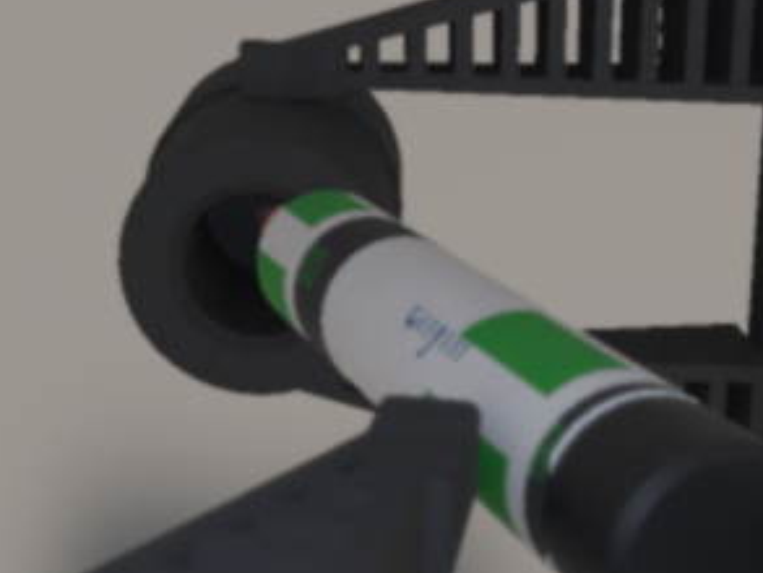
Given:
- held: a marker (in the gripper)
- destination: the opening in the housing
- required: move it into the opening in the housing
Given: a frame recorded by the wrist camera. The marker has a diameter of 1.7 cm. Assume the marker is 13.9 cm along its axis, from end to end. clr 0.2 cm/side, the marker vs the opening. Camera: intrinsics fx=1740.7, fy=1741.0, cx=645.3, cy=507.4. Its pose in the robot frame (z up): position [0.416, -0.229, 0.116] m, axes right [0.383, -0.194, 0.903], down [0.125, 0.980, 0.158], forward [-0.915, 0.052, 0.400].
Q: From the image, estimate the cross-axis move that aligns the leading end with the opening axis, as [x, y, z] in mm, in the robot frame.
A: [-3.0, 9.4, 0.6]
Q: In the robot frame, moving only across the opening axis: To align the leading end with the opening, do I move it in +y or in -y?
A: +y
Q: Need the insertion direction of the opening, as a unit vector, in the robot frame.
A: [-0.93, -0.31, 0.19]
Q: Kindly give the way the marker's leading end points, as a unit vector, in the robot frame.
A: [-0.98, -0.19, -0.08]
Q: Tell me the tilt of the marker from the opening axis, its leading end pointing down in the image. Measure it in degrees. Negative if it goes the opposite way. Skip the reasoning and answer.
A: +2.4
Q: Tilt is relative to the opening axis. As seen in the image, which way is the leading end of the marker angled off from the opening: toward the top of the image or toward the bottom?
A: bottom
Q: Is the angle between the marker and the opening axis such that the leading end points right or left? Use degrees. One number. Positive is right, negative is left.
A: -17.1
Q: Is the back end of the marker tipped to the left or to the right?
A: right
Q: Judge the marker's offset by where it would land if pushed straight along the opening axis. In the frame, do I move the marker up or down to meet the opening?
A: down
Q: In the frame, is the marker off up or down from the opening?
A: up
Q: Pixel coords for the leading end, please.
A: (264, 213)
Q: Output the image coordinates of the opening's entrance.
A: (256, 269)
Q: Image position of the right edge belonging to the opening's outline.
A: (331, 266)
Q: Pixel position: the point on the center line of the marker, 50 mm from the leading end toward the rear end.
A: (365, 290)
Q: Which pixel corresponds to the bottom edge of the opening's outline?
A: (262, 340)
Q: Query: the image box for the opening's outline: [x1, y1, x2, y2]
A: [180, 196, 331, 339]
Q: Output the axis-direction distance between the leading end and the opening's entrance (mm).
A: 6.7 mm
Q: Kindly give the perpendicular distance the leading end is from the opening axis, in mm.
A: 9.9 mm
